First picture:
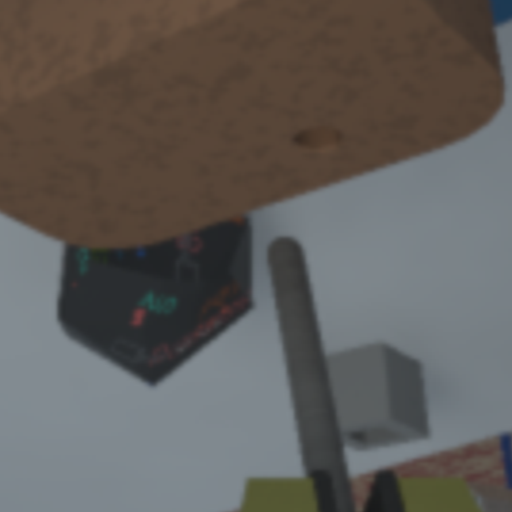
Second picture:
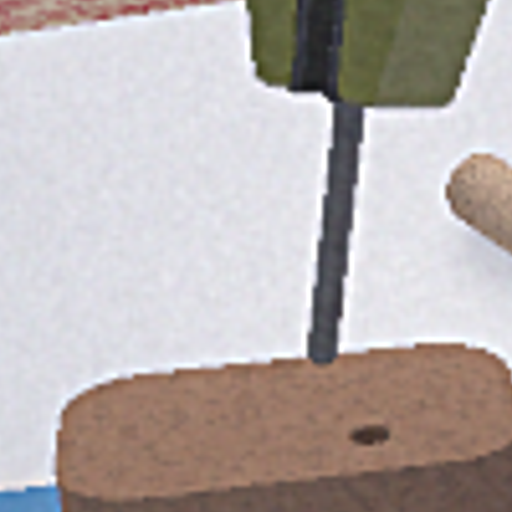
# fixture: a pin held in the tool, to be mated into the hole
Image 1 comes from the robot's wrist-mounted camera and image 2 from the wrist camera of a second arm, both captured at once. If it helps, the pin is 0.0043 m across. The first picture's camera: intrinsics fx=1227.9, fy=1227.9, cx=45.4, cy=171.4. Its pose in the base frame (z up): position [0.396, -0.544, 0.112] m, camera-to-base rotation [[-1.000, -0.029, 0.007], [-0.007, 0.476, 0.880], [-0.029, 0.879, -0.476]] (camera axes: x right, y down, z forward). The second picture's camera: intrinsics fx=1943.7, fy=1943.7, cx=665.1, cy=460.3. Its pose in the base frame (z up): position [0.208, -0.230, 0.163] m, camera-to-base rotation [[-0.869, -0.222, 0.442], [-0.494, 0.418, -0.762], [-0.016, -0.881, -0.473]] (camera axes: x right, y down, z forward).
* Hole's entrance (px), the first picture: (318, 140)
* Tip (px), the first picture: (283, 241)
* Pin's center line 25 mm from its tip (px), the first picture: (316, 421)
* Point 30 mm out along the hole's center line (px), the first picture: (340, 383)
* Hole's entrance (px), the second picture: (370, 434)
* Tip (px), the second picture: (320, 365)
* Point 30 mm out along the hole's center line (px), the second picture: (350, 233)
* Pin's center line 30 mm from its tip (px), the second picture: (345, 146)
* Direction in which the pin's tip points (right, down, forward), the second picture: [-0.15, 0.96, 0.24]
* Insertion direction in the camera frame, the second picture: [0.02, 0.88, 0.47]
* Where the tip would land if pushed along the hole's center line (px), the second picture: (328, 439)
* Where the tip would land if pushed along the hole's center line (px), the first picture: (277, 156)
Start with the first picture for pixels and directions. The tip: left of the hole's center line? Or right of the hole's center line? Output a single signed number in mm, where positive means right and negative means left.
-5
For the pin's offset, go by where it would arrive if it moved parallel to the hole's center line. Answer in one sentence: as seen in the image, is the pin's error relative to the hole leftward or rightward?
Its error is leftward.
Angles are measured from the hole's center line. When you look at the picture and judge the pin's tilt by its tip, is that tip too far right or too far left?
The tip is too far left.
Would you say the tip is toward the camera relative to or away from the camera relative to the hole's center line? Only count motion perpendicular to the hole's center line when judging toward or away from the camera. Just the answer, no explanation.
Away
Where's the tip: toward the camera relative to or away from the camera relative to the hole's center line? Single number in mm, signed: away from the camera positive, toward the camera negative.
+3
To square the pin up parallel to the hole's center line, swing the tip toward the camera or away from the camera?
Toward
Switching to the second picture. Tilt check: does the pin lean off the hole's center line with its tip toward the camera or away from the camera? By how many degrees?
Toward, 12°
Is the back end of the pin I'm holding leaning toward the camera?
No.
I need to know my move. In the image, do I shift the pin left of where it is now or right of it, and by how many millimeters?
Right of it, 6 mm
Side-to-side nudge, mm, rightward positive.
6 mm
